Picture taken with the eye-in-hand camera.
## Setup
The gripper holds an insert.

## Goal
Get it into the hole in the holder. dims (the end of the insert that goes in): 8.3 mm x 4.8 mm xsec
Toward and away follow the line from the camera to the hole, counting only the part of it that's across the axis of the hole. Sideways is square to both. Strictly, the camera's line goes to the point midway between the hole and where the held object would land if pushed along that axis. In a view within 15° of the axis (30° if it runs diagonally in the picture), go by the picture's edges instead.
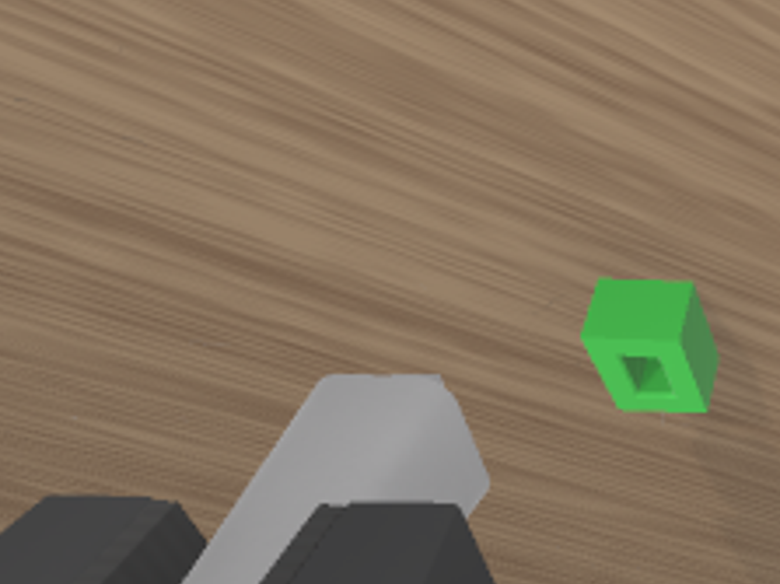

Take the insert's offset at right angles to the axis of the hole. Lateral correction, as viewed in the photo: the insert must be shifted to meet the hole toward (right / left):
Right
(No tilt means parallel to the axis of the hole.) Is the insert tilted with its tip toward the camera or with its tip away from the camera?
It's tilted 17° with its tip away from the camera.
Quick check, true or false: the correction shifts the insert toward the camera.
False
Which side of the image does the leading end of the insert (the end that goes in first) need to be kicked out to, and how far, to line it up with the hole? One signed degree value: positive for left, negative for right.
7°
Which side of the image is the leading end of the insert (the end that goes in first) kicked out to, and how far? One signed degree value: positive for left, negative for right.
-7°
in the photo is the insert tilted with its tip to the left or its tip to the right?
right
